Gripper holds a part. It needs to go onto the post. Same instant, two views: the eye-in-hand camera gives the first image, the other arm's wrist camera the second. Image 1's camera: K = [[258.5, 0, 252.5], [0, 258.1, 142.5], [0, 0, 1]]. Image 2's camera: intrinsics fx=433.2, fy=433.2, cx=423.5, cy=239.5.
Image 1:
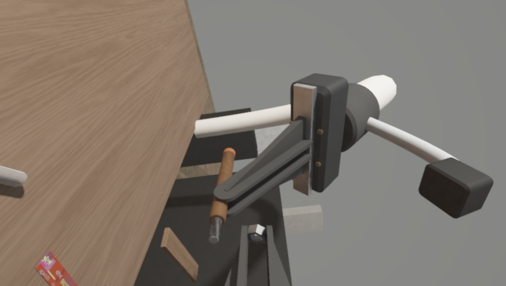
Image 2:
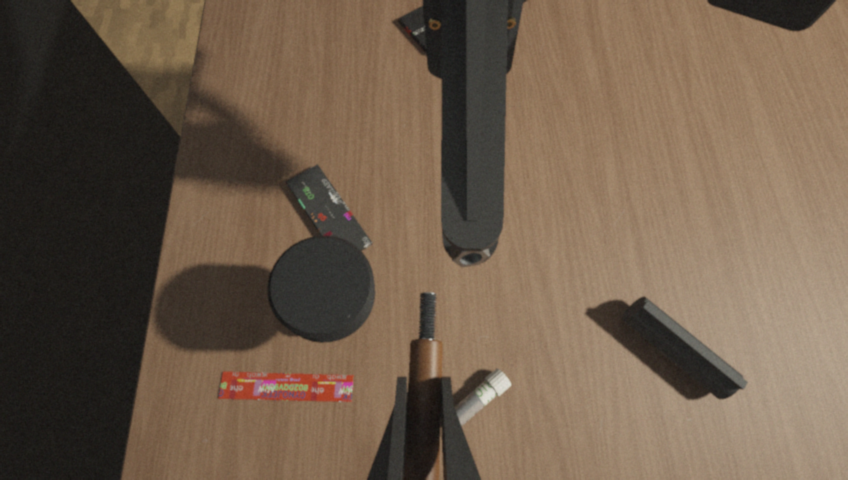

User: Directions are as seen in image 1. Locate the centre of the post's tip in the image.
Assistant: (213, 240)
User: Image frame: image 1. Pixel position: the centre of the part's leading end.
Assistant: (258, 229)
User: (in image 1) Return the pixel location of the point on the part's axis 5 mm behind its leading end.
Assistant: (256, 237)
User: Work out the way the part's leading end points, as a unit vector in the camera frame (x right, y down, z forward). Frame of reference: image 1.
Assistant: [0.22, -0.61, 0.76]
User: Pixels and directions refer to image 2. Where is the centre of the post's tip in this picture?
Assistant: (428, 293)
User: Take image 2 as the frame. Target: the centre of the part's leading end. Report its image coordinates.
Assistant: (471, 258)
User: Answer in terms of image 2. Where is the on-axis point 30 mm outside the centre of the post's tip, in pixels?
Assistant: (431, 213)
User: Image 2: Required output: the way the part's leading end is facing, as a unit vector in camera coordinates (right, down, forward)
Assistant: [0.13, 0.84, -0.53]
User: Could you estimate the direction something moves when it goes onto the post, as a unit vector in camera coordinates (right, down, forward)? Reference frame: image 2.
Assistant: [-0.04, 0.94, -0.33]
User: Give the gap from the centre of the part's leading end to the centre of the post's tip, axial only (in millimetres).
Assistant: 5 mm
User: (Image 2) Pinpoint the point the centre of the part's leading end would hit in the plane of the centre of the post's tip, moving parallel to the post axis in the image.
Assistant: (471, 275)
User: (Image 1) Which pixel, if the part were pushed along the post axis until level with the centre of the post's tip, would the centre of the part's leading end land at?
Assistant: (257, 223)
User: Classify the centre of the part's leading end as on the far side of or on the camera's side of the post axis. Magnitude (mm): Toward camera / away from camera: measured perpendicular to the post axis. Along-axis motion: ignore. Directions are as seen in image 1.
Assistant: Camera's side, 16 mm
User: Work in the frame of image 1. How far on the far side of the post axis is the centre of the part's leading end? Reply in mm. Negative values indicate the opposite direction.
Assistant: -16
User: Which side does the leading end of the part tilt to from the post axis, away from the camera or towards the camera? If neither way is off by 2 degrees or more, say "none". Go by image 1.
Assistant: Towards
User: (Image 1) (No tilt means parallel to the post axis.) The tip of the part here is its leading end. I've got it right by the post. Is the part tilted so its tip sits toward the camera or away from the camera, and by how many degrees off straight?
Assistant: Tip toward the camera, 12°
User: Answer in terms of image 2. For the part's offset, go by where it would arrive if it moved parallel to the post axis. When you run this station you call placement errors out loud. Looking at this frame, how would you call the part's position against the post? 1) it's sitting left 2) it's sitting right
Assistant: 2
